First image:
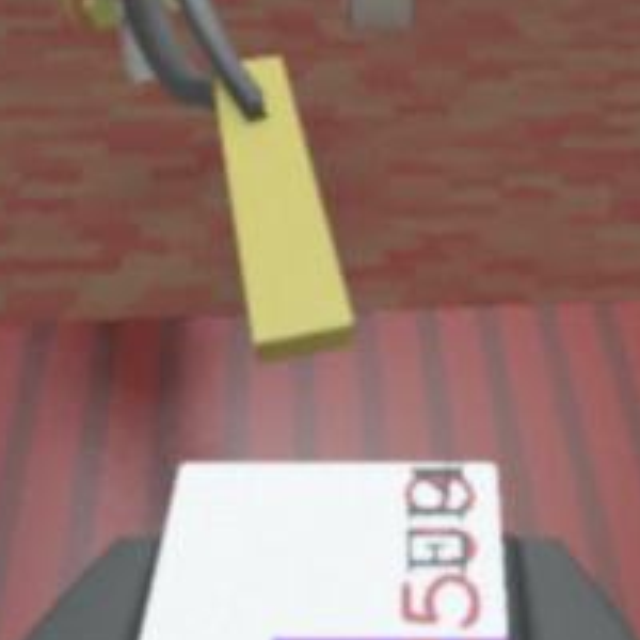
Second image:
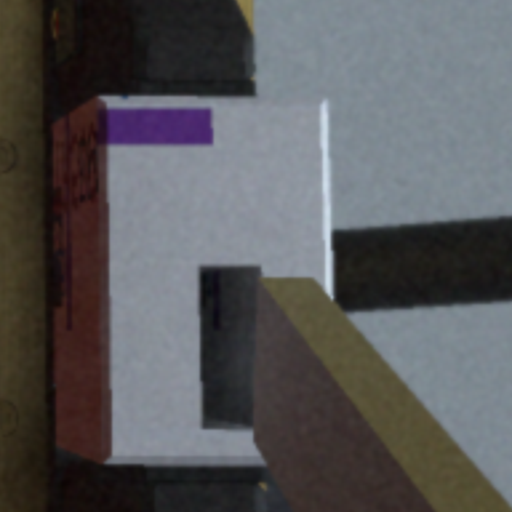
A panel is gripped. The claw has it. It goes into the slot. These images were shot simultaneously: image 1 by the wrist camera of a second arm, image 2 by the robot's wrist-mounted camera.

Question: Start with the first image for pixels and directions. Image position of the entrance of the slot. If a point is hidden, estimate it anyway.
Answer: (288, 509)
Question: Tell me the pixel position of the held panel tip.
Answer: (305, 345)
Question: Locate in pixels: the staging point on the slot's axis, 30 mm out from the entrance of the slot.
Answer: (311, 328)
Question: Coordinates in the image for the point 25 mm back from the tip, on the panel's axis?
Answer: (283, 239)
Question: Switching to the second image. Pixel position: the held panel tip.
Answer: (282, 359)
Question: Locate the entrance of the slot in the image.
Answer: (231, 347)
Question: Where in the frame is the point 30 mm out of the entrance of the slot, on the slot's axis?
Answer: (305, 351)
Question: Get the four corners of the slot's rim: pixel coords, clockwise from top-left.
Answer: (198, 264), (261, 265), (265, 430), (201, 429)
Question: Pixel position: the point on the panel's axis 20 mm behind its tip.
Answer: (330, 428)
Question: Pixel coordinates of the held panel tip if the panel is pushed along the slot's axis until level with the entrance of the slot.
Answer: (217, 354)
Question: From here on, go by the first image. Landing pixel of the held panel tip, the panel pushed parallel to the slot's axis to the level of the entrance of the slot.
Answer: (283, 516)
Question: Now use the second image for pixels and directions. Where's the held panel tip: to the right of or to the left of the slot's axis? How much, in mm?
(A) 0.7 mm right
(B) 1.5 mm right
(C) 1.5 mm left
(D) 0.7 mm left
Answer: C
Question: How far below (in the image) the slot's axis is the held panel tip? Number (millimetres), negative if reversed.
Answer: 0.7
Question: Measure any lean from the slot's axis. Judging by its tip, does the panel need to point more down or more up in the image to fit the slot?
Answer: down
